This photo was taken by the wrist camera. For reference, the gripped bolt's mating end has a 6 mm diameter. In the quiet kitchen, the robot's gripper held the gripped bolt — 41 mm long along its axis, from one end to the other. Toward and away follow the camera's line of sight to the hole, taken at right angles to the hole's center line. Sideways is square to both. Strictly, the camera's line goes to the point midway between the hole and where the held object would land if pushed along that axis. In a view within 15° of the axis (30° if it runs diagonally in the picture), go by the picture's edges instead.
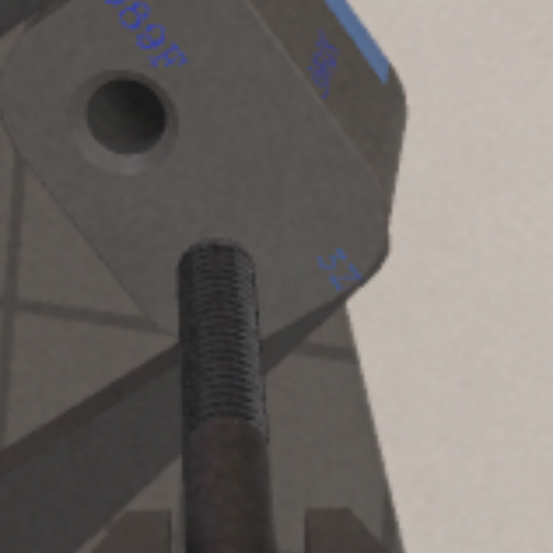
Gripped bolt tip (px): [215, 268]
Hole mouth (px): [123, 122]
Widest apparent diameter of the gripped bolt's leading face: 76 px
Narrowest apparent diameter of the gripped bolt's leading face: 62 px
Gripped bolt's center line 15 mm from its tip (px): [222, 393]
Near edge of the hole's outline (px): [137, 87]
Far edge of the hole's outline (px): [108, 157]
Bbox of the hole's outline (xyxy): [82, 84, 163, 160]
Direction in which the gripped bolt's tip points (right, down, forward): [-0.04, -0.54, 0.84]
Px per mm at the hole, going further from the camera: 10.8
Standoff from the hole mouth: 0.018 m
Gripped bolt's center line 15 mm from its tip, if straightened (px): [182, 361]
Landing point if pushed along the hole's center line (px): [248, 175]
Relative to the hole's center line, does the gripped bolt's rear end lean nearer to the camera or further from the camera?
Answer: Further
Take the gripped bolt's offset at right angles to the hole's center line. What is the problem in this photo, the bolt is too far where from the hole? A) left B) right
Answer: B
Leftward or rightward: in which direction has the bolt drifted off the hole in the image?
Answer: Rightward
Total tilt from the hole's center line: 14 deg
